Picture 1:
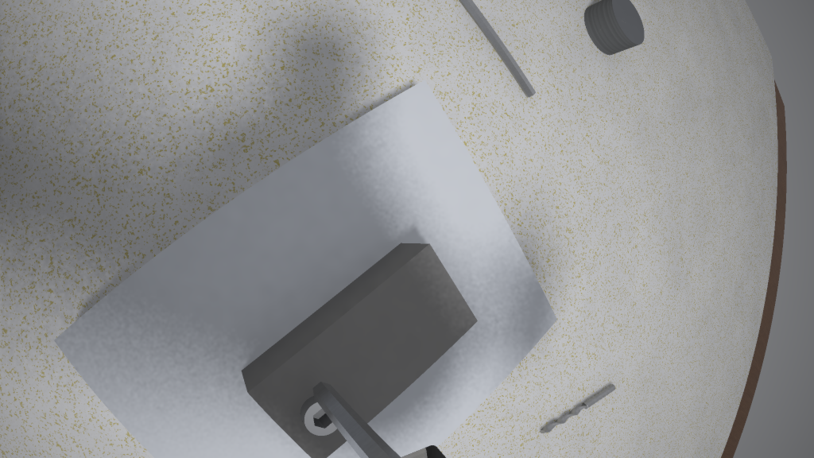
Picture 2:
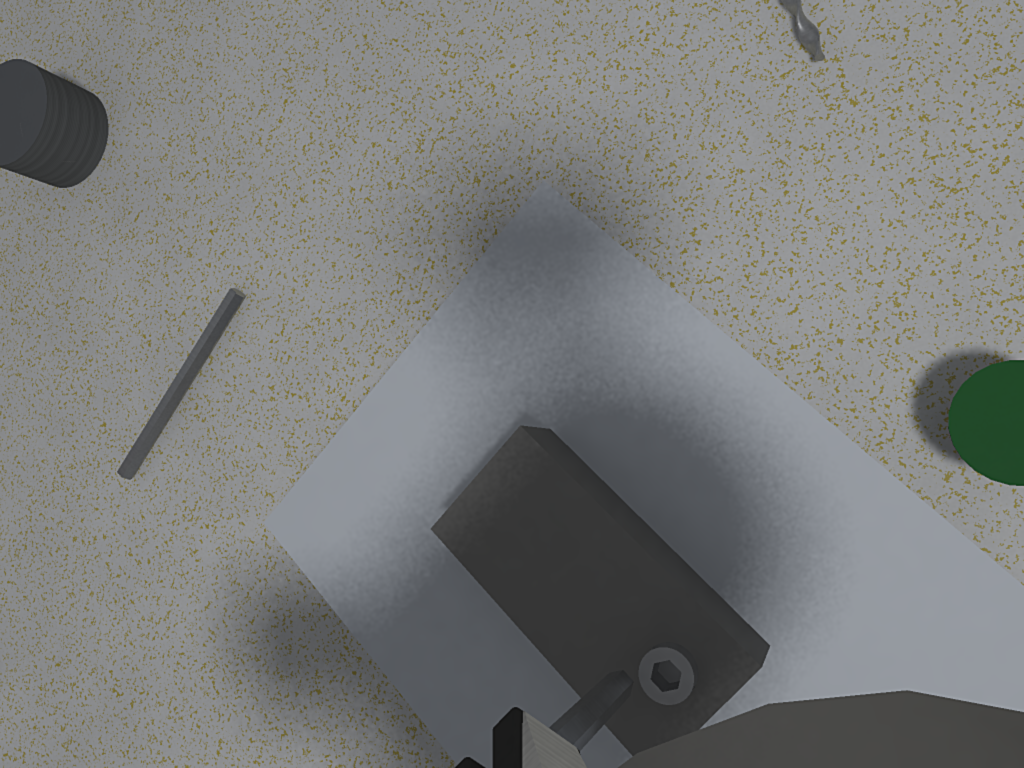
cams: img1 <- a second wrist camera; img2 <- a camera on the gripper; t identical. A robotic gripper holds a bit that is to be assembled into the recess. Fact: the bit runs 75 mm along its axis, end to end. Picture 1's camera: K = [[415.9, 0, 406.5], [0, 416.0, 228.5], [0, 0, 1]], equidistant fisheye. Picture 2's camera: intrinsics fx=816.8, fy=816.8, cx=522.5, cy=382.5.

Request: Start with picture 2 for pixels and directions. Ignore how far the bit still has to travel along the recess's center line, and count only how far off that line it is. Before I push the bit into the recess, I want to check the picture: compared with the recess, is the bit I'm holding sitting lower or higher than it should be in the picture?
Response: lower

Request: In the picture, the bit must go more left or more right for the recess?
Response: More right

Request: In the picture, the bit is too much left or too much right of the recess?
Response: Too much left

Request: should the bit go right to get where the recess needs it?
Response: yes
